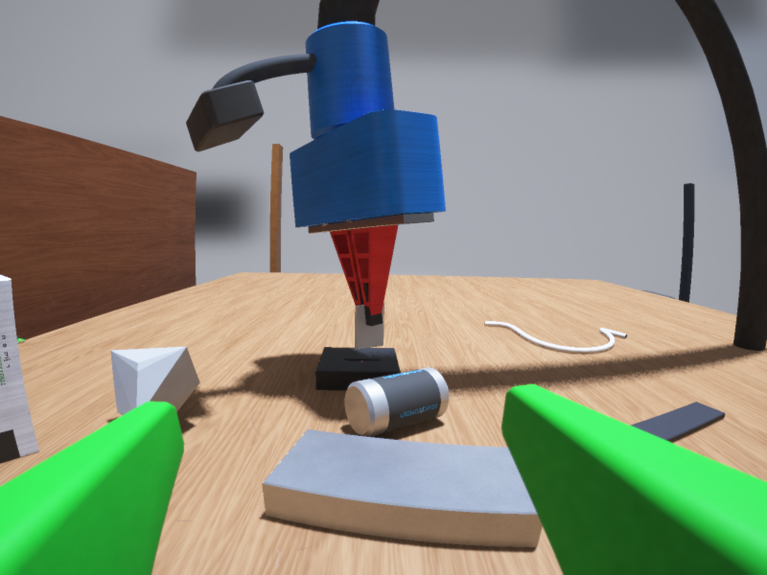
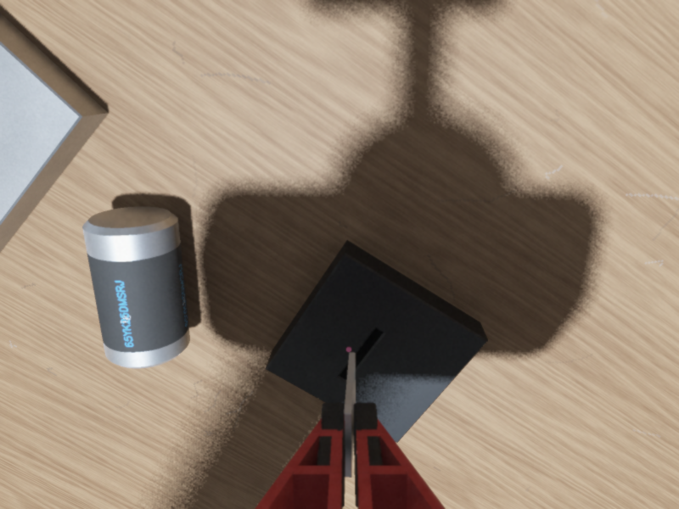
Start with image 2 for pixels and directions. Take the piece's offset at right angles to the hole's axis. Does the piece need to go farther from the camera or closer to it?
Closer to the camera, by 4.6 mm.
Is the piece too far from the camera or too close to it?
Too far from the camera, by 4.6 mm.
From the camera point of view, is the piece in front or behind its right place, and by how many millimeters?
Behind, 4.6 mm
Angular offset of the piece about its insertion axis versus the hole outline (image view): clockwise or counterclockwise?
counterclockwise
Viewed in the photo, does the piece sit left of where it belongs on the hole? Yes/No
Yes
